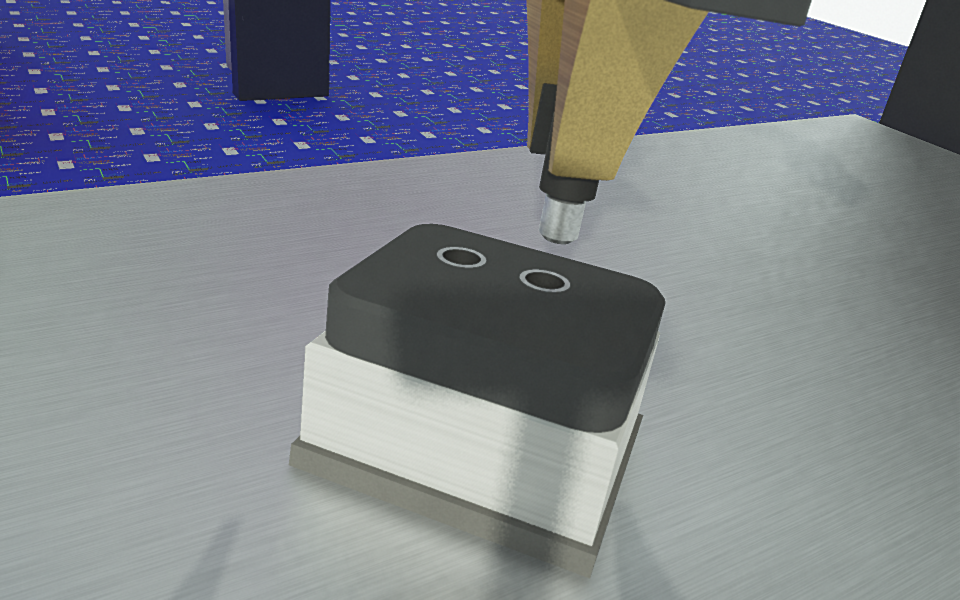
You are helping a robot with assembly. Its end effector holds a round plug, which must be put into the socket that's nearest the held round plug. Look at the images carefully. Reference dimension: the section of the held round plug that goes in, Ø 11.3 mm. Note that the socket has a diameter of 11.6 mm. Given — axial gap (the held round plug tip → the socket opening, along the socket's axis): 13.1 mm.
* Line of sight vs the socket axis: 67°
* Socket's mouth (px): (544, 280)
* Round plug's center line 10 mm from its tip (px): (564, 205)
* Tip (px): (557, 238)
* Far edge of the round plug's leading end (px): (558, 234)
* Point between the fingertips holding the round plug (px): (568, 164)
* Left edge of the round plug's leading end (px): (543, 236)
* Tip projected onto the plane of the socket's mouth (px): (548, 280)

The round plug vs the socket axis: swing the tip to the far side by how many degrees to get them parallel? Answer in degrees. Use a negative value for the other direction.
0

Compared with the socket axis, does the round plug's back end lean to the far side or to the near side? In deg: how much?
0°
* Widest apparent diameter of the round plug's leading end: 28 px
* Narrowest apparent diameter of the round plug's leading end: 10 px
